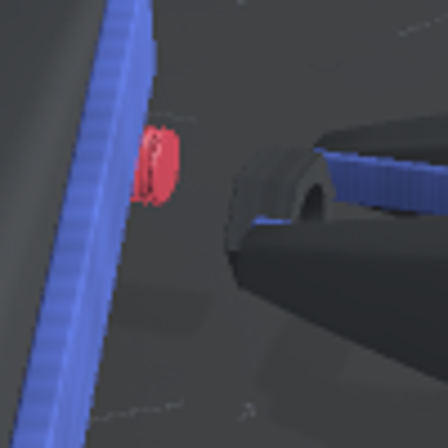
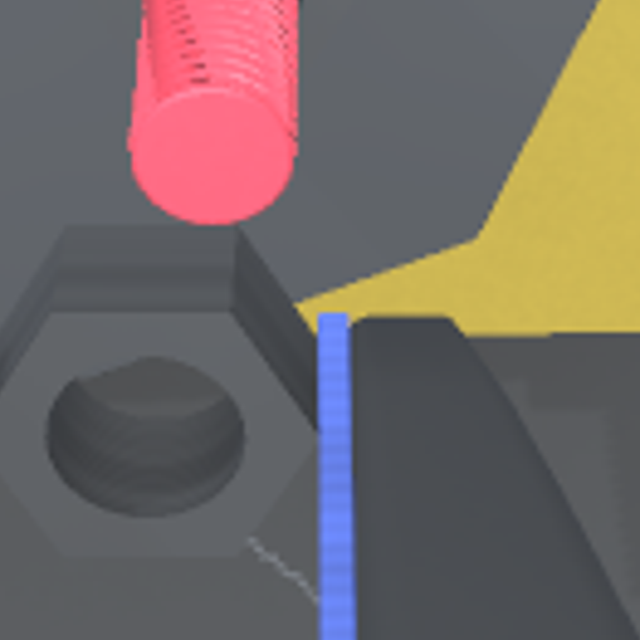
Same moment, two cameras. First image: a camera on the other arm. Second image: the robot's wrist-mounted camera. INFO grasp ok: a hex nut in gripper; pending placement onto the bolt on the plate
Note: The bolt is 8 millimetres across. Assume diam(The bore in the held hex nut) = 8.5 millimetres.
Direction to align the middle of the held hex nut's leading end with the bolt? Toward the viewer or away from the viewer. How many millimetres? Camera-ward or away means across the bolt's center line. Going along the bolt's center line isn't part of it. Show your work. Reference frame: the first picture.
The first picture: leading end at (249, 215), bolt at (166, 167)
The second picture: leading end at (156, 341), bolt at (212, 159)
Let g be the gap along the axis, d the offset away from the first picture's camera, and s the offset downward in the first picture
s ≈ 3.8 mm
In the first picture it looks 9.2 mm out along the axis: 0.94 g + 0.34 d = 9.2
In the second picture it looks -2.0 mm across the axis (right is positive): 0.91 d - 0.41 s = -2.0
Solving: g = 10.0 mm, d = -0.5 mm
Answer: Away, 0.5 mm

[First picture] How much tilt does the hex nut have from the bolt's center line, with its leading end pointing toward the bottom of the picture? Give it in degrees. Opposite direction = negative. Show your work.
Leading end at (249, 215)
10 mm back along its center line: (339, 229)
If it were straight, that would be at (340, 228)
The difference has a component of 1.1 px toward the bottom of the picture
At about 10.03 px/mm, that's 1.1 / 10.03 = 0.1 mm
Its tail end leans asin(0.1 / 10) = 1° that way, so its leading end points toward the top of the picture
Answer: -1

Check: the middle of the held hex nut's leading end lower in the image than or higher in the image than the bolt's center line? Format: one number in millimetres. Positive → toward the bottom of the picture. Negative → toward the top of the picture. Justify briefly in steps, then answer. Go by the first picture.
Leading end at (249, 215), bolt at (166, 167)
Gap along the axis ≈ 10.0 mm
Pushed straight on, it lands at (159, 203)
Its miss has a component of 37.4 px toward the bottom of the picture
Scale that way ≈ 9.86 px/mm
Offset = 37.4 / 9.86 = 3.8 mm
Answer: 3.8
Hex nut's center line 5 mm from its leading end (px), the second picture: (148, 411)
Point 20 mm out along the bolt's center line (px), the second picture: (197, 424)
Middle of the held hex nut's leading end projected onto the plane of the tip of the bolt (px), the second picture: (166, 215)

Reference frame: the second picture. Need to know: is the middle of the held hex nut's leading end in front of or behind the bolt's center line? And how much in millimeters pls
Behind, 3.3 mm

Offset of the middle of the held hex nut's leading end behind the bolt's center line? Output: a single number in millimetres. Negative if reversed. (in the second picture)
3.3
